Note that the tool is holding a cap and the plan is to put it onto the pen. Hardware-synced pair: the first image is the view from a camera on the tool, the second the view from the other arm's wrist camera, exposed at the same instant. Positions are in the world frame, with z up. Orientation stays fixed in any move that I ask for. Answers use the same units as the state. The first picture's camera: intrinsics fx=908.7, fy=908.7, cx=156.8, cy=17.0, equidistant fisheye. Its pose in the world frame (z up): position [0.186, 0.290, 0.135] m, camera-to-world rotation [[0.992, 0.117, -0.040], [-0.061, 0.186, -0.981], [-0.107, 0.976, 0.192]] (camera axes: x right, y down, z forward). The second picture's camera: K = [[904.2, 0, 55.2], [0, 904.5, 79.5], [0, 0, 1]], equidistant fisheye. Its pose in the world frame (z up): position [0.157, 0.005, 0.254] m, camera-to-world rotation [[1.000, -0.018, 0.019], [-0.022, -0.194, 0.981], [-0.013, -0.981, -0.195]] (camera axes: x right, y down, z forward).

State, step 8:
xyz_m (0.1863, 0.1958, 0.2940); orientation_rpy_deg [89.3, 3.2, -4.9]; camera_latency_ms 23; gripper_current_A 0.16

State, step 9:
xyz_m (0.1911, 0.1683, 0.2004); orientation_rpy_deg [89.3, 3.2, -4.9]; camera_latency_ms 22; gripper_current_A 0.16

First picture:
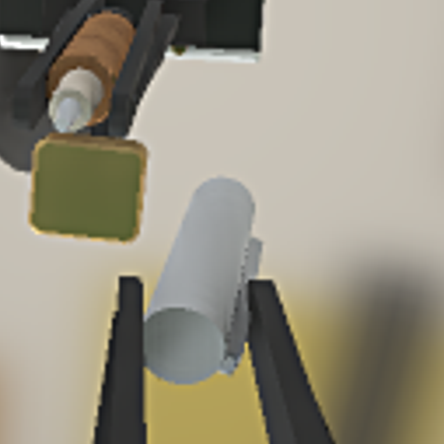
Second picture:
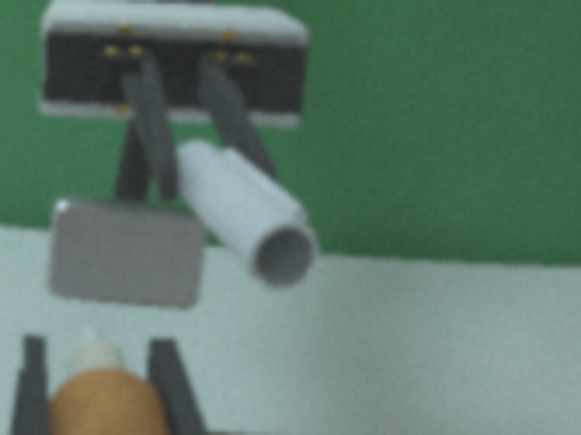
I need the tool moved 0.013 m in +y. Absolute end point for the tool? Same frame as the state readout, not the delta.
(0.1911, 0.1813, 0.2004)
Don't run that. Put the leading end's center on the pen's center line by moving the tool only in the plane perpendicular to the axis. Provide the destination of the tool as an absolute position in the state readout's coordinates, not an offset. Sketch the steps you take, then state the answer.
Now at (0.1911, 0.1683, 0.2004)
Move by (-0.0308, -0.0001, -0.0117)
x: 0.1911 - 0.0308 = 0.1603
y: 0.1683 - 0.0001 = 0.1682
z: 0.2004 - 0.0117 = 0.1887
Answer: (0.1603, 0.1682, 0.1887)
